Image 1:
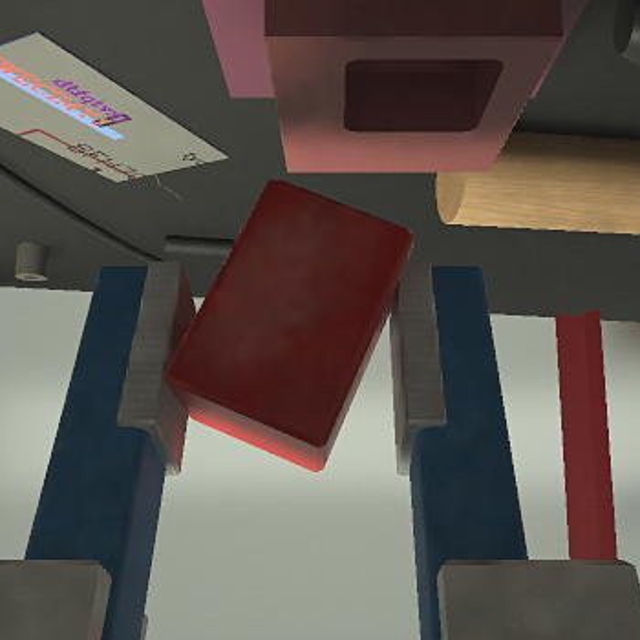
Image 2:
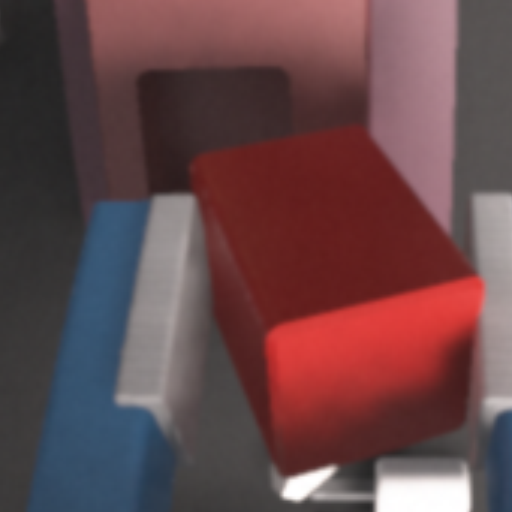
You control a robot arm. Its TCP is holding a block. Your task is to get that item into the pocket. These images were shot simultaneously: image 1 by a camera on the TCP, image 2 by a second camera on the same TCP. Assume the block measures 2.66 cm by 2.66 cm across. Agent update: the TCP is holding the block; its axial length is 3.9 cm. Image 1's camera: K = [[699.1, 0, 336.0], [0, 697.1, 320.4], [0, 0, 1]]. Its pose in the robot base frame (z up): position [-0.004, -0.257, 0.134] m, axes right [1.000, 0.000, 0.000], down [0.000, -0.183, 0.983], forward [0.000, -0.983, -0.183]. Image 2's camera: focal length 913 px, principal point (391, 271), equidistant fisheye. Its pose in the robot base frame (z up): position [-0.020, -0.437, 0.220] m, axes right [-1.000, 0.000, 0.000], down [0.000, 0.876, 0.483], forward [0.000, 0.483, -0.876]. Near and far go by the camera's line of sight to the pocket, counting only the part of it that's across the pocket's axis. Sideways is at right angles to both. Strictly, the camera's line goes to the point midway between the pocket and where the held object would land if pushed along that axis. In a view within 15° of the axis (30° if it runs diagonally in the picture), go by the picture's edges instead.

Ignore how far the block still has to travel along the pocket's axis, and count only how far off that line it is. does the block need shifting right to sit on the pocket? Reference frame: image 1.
yes

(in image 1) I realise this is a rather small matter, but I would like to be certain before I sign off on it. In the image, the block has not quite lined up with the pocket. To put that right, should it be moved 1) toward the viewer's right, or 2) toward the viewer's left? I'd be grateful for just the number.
1

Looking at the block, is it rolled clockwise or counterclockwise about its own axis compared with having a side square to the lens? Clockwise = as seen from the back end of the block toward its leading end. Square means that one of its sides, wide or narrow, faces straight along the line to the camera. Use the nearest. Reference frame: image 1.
Counterclockwise

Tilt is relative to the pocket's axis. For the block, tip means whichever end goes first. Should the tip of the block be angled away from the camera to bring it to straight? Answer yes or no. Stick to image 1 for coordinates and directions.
no

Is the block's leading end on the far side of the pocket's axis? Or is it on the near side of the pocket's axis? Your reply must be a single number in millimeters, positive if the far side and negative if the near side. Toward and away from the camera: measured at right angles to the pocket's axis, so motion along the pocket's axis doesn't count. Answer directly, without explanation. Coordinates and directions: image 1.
-1.8

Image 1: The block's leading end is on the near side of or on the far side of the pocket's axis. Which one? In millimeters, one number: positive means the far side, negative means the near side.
-1.8

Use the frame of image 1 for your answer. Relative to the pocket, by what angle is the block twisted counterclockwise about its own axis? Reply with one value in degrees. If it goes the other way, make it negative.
0
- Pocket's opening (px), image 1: (417, 99)
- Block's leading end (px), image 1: (339, 238)
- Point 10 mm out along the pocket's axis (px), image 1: (418, 148)
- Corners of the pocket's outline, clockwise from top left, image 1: (345, 59), (507, 59), (475, 131), (343, 131)
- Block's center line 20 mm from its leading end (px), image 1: (294, 332)
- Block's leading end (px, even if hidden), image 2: (282, 212)
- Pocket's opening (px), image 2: (216, 141)
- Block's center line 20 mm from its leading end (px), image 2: (327, 293)
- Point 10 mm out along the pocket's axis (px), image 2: (206, 163)
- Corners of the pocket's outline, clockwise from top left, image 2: (134, 70), (290, 65), (296, 211), (150, 212)
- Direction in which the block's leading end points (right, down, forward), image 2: [-0.39, -0.59, 0.71]
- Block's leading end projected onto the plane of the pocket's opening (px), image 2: (299, 145)
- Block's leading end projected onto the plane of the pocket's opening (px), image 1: (339, 96)
